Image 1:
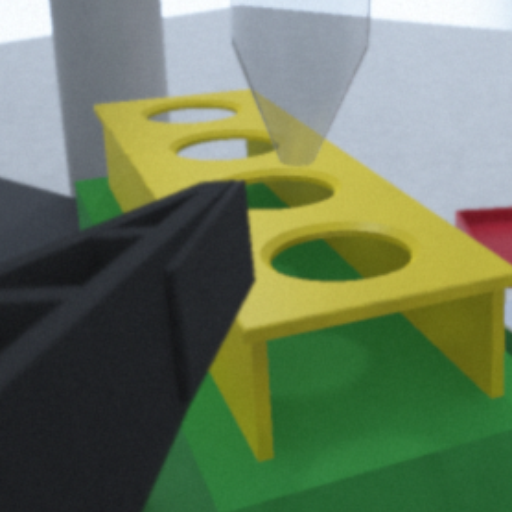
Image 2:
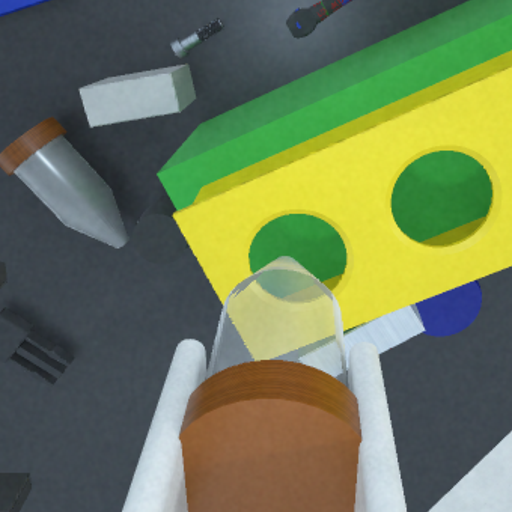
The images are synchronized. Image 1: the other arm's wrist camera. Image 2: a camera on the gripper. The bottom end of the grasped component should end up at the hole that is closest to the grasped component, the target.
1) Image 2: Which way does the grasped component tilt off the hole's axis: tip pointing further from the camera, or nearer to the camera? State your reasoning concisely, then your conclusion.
Tip at (285, 267)
50 mm back along its center line: (276, 396)
If it were straight, that would be at (277, 381)
The difference has a component of 15.7 px further from the camera
At about 4.31 px/mm, that's 15.7 / 4.31 = 3.6 mm
Its rear end leans asin(3.6 / 50) = 4° that way, so its tip points nearer to the camera
Final answer: nearer

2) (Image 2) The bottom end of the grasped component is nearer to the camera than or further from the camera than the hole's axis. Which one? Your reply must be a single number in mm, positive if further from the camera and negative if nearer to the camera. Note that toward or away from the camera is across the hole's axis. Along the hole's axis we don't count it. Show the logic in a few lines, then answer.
Image 2: tip at (285, 267), hole at (297, 261)
Image 1: tip at (296, 161), hole at (341, 249)
Let g be the gap along the axis, d the offset away from image 2's camera, and s the offset to the right in image 2
s ≈ -3.6 mm
In image 2 it looks 1.5 mm out along the axis: 0.43 g + 0.9 d + 0.02 s = 1.5
In image 1 it looks 19.0 mm out along the axis: 0.93 g - 0.04 d + 0.37 s = 19.0
Solving: g = 21.5 mm, d = -8.5 mm
Final answer: -8.5
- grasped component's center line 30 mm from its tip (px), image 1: (300, 19)
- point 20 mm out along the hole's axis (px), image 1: (338, 162)
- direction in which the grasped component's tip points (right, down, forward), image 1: [-0.07, 0.95, 0.29]
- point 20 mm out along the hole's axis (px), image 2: (297, 292)
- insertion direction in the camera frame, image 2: [0.00, -0.34, 0.94]
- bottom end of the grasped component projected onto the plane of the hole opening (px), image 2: (287, 237)
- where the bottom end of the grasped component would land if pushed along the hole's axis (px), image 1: (301, 255)

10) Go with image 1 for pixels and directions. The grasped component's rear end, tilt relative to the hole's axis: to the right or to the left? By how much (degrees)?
right, 4°
